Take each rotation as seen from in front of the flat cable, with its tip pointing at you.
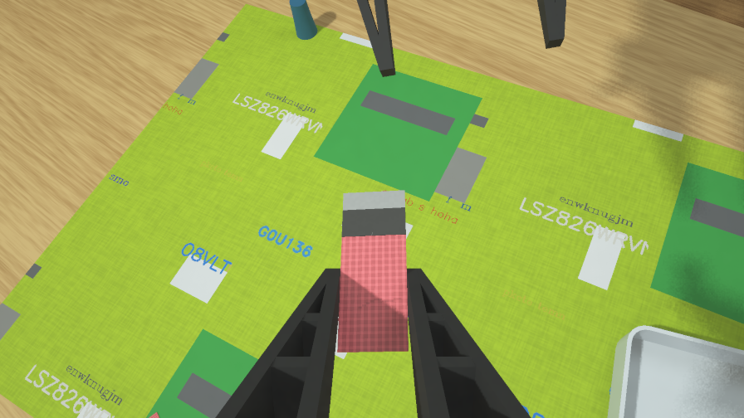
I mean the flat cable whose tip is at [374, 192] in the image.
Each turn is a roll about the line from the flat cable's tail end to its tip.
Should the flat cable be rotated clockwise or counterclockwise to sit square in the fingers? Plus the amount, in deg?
7 degrees counterclockwise
